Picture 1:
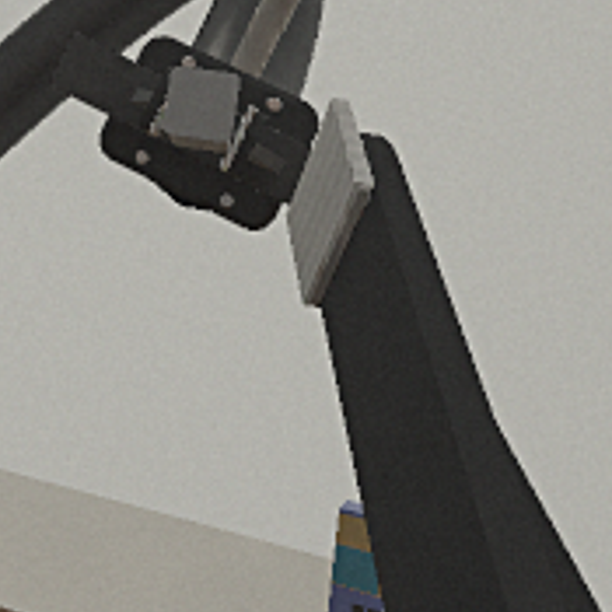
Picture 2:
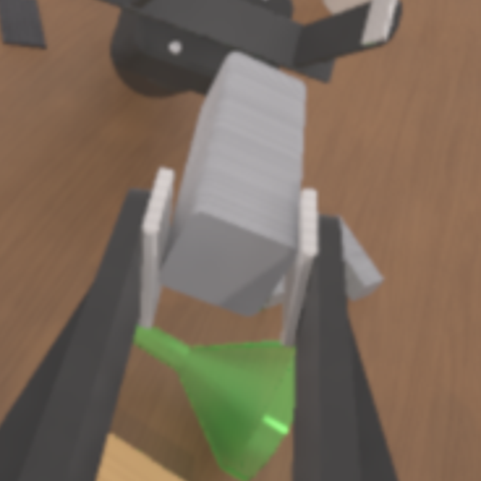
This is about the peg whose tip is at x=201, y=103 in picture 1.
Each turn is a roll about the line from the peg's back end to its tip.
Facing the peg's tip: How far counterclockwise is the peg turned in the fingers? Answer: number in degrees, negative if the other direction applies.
+18
